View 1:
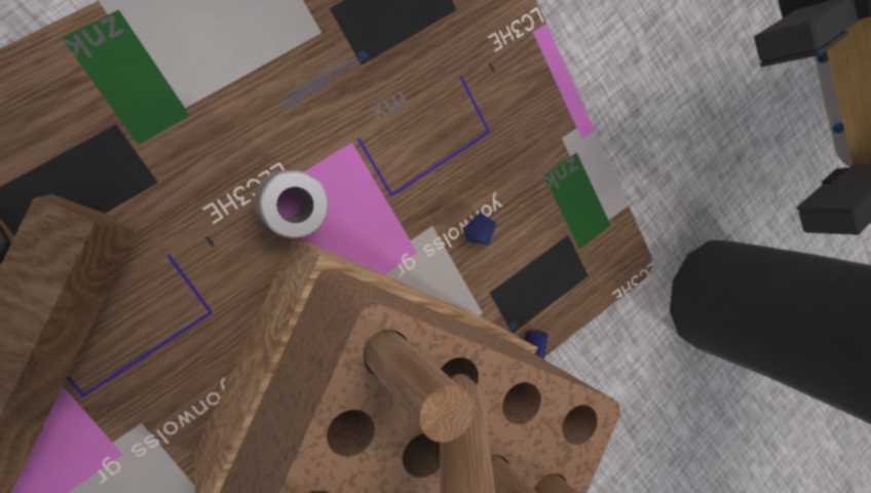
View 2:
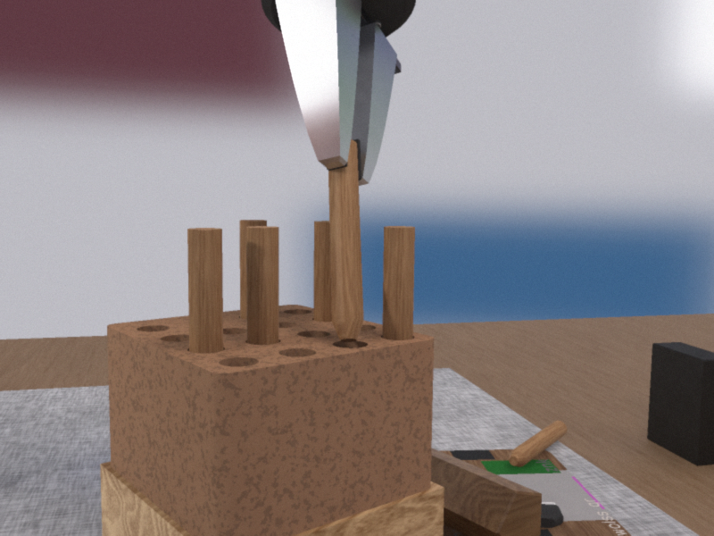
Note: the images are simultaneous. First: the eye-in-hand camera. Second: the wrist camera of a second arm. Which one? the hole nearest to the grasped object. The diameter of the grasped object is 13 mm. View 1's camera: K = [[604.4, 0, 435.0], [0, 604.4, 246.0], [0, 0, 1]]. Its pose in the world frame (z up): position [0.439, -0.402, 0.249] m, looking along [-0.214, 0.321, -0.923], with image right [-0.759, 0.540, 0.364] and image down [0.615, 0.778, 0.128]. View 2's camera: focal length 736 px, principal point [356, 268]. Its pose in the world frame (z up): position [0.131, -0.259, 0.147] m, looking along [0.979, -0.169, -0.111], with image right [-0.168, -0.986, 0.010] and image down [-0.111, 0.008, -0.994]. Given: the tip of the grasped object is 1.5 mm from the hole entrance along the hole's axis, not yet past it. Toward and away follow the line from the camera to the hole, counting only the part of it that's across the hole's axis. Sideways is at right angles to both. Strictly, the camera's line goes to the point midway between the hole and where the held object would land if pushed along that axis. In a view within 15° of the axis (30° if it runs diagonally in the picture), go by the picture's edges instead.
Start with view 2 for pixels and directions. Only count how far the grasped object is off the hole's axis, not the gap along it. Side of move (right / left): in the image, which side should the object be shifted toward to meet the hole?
Right

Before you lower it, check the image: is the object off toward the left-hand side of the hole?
Yes

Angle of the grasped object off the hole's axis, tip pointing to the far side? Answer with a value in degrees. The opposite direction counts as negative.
-25

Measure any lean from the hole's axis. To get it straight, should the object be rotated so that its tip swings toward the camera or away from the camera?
Away from the camera

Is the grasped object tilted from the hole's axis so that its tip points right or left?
right

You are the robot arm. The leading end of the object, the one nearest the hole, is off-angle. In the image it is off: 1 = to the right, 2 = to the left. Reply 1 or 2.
1
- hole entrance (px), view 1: [457, 379]
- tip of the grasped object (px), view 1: [460, 383]
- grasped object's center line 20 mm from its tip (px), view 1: [463, 424]
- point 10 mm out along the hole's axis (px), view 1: [471, 390]
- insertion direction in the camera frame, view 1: [-0.36, -0.13, 0.92]
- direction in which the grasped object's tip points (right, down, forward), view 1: [0.00, -0.35, 0.94]
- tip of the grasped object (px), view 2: [348, 340]
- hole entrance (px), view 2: [350, 344]
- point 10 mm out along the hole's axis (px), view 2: [350, 319]
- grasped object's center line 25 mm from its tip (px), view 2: [346, 281]
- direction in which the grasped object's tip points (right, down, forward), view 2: [0.03, 0.95, -0.31]
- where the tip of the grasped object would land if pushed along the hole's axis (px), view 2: [348, 344]
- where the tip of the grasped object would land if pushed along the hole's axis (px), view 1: [458, 381]
